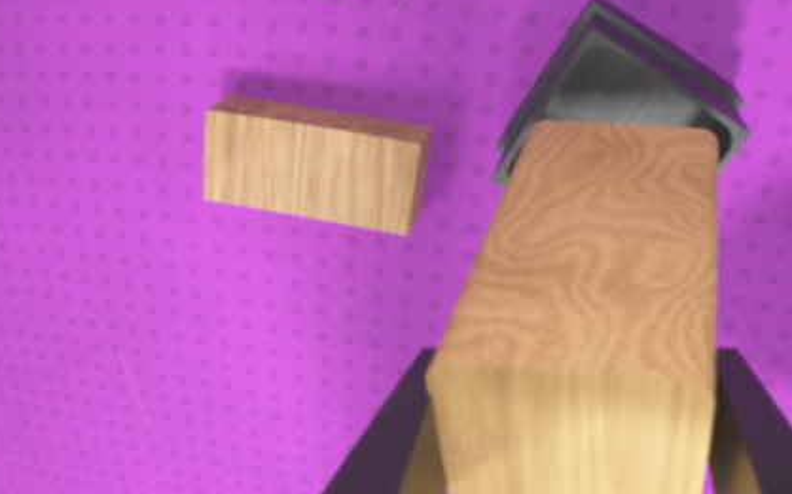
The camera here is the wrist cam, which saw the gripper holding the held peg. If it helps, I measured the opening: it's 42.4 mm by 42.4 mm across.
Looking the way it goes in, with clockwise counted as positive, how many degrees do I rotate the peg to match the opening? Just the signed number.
+33
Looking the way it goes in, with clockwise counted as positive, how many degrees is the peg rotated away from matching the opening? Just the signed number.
-33
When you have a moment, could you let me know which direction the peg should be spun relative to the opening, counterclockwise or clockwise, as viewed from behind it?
Clockwise
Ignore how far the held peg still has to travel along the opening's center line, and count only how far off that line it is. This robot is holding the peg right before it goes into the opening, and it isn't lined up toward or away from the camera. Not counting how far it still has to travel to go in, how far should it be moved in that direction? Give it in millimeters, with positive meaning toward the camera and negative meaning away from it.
+2.3 mm
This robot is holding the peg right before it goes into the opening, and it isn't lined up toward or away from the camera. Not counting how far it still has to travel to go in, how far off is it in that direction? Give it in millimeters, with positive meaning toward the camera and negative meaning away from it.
-2.3 mm
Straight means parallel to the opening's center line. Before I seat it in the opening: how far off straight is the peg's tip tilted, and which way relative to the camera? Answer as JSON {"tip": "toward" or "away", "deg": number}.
{"tip": "toward", "deg": 9}
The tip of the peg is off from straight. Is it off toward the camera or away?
toward
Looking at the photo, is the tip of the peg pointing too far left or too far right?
It's pointing too far right.
